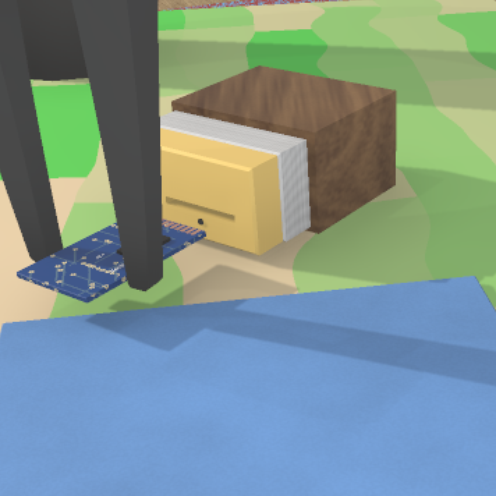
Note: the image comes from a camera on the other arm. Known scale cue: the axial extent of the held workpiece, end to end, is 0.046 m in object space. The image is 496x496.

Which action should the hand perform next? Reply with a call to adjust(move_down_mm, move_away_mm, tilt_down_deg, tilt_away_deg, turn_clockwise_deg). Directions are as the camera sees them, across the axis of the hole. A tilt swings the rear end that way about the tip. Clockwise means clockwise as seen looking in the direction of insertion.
adjust(0.2, -0.2, 0, 0, 0)

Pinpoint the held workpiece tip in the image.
x=171, y=223

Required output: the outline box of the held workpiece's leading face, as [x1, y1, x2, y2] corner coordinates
[138, 211, 206, 236]

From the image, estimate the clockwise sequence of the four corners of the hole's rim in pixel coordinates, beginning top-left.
x=165, y=196, x=234, y=215, x=235, y=223, x=166, y=203

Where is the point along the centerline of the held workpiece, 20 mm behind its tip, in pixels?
x=122, y=249

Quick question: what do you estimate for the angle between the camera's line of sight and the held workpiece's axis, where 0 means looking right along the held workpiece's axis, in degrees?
50

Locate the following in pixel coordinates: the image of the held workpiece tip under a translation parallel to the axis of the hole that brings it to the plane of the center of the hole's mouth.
x=198, y=208

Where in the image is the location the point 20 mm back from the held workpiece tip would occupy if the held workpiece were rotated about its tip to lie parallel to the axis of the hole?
x=123, y=249
